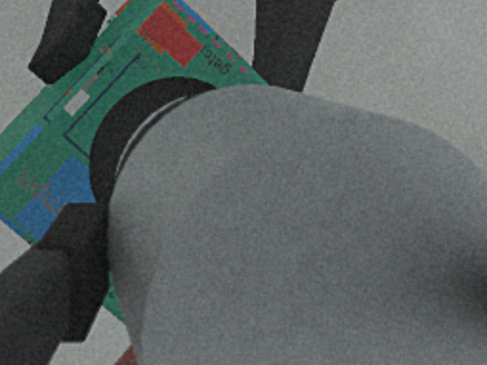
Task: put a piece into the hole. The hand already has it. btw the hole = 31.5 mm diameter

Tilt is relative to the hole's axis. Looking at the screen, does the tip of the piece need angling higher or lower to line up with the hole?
Higher

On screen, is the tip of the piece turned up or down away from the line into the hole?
down

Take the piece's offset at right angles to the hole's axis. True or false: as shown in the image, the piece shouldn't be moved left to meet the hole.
True

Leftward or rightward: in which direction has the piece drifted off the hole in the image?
Leftward

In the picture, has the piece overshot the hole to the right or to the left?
It has overshot to the left.

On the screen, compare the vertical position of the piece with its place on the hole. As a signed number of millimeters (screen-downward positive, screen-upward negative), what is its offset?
-3 mm

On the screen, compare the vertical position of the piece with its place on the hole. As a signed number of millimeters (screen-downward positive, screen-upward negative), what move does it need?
+3 mm

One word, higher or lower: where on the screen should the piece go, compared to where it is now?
lower
